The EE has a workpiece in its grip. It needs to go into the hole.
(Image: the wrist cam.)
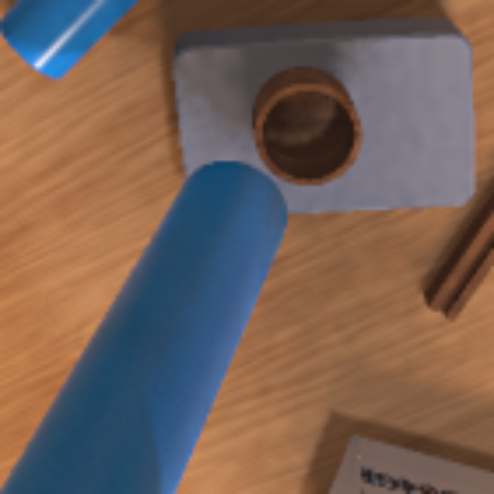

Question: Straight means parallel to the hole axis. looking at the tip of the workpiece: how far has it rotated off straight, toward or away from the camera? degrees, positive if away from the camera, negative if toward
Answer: -4°
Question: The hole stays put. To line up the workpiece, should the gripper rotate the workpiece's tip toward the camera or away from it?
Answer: Rotate the tip 4° away from the camera.
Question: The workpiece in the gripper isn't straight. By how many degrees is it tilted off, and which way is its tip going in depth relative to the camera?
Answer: 4°, tip toward the camera
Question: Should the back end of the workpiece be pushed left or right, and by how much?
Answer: Right, 14°
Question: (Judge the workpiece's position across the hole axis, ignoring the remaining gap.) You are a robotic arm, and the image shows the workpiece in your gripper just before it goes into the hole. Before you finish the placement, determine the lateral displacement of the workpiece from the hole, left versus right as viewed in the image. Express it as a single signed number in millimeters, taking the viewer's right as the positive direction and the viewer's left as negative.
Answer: -15.7 mm
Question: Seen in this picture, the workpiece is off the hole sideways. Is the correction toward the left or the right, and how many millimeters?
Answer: Toward the right, 15.7 mm
